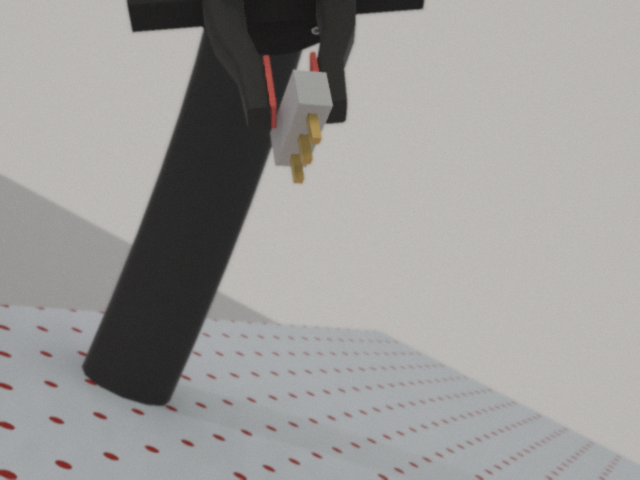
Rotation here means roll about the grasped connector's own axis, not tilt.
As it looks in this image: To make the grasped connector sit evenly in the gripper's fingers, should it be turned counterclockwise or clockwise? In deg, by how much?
14.5 degrees counterclockwise
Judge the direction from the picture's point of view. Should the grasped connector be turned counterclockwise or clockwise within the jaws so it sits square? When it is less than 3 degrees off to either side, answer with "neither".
counterclockwise
